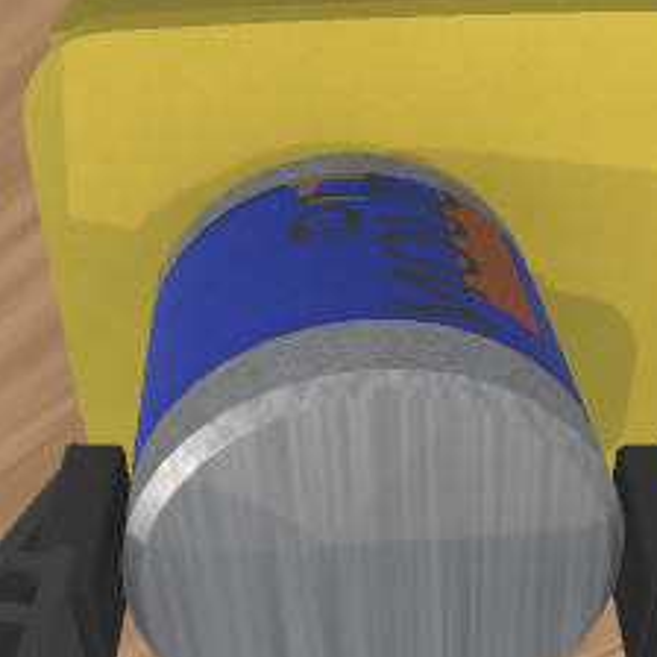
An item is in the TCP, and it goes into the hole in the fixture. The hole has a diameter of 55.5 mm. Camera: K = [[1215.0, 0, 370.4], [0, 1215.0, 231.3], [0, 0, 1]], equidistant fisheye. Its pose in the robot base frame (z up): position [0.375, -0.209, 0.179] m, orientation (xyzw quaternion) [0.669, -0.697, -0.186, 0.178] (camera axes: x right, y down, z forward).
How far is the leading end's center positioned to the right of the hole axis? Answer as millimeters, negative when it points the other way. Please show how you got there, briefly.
Leading end at [343, 322], hole at [344, 323]
Gap along the axis ≈ 4.2 mm
Pushed straight in, it lands at [344, 306]
Its miss has a component of 0.7 px to the left
Scale that way ≈ 6.94 px/mm
Offset = 0.7 / 6.94 = 0.1 mm
=> -0.1
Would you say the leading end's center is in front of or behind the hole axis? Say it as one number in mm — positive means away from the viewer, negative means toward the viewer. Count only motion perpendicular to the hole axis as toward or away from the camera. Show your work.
Leading end at [343, 322], hole at [344, 323]
Gap along the axis ≈ 4.2 mm
Pushed straight in, it lands at [344, 306]
Its miss has a component of 17.3 px toward the viewer
Scale that way ≈ 5.76 px/mm
Offset = 17.3 / 5.76 = 3.0 mm
=> -3.0
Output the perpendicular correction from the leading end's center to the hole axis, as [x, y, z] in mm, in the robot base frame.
[-3.0, 0.1, 0.0]
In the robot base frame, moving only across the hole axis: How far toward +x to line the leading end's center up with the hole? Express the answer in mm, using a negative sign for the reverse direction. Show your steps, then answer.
Move to the right ≈ 0.1 mm, along [-0.08, -1.00, 0.00]
Move away from the viewer ≈ 3.0 mm, along [-1.00, 0.08, 0.00]
x: 0.1 × -0.08 + 3.0 × -1.0 = -3.0 mm
=> -3.0
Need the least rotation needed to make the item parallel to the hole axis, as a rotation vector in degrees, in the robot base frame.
[-5, -2, 0]
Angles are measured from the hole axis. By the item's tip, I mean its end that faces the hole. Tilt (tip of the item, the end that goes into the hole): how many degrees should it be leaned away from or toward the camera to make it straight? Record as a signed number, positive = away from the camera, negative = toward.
-3°
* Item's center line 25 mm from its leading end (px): [357, 428]
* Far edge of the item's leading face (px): [340, 461]
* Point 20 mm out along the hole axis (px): [341, 409]
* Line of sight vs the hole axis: 34°
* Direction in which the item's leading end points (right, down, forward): [-0.08, -0.46, 0.89]
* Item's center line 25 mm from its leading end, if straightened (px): [340, 435]
